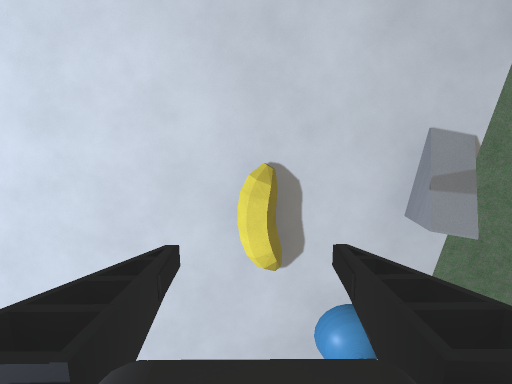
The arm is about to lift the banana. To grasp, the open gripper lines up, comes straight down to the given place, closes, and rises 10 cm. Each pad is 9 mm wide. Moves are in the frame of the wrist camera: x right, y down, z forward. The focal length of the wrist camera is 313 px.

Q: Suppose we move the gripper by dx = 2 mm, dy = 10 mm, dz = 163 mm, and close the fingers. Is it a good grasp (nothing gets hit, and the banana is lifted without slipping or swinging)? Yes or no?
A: Yes

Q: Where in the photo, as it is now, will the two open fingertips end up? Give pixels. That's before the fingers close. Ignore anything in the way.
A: (225, 230) and (291, 229)

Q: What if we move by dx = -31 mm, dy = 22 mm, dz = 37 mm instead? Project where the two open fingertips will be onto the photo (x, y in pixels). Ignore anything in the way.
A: (137, 282) and (255, 282)

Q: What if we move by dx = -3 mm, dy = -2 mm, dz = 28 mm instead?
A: (187, 239) and (312, 239)

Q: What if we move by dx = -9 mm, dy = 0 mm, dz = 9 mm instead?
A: (164, 251) and (307, 250)

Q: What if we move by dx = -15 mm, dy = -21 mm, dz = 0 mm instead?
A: (141, 202) and (294, 201)

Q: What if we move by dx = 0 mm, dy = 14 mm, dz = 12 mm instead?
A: (186, 282) and (325, 282)

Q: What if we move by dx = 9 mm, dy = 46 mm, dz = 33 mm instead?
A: (214, 332) and (335, 332)

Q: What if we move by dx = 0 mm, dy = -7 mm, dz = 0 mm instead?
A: (179, 237) and (332, 236)
